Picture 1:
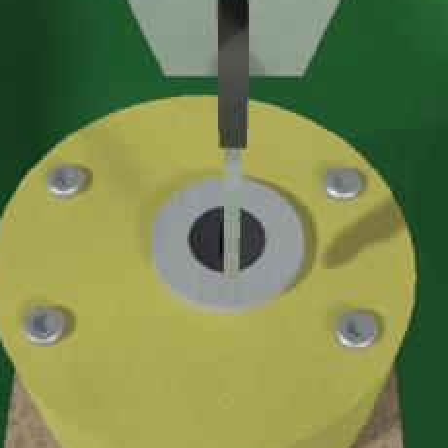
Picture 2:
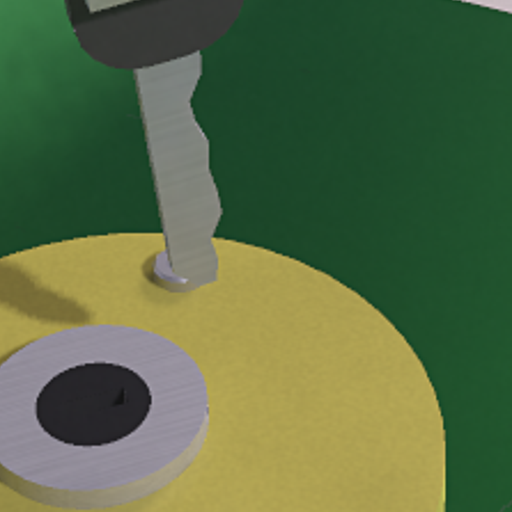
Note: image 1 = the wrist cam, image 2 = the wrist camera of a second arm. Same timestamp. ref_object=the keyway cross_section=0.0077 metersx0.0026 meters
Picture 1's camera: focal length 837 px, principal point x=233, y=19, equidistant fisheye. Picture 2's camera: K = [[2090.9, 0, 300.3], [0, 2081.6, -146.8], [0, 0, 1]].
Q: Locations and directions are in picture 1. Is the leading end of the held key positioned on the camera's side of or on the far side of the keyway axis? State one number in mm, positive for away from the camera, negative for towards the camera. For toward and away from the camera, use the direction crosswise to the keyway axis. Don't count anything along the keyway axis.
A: -14.1

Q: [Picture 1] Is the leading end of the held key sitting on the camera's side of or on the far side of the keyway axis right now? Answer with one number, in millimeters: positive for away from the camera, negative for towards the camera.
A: -14.1

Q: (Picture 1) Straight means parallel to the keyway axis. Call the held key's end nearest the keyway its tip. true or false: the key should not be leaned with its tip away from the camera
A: false

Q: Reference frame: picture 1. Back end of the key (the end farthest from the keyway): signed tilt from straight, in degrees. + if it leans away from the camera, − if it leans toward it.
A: 5°

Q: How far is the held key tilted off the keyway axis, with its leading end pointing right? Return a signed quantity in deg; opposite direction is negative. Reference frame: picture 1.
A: 0
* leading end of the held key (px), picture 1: x=230, y=271
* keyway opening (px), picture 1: x=227, y=238
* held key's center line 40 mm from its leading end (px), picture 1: x=233, y=65
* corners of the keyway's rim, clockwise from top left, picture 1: x=219, y=219, x=234, y=219, x=234, y=258, x=219, y=258
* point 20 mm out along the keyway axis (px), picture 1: x=227, y=169
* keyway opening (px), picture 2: x=93, y=403
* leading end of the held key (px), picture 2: x=205, y=278
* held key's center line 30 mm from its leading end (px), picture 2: x=168, y=67
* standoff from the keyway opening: 13.9 mm
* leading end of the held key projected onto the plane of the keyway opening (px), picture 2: x=210, y=369
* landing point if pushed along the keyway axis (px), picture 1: x=230, y=313
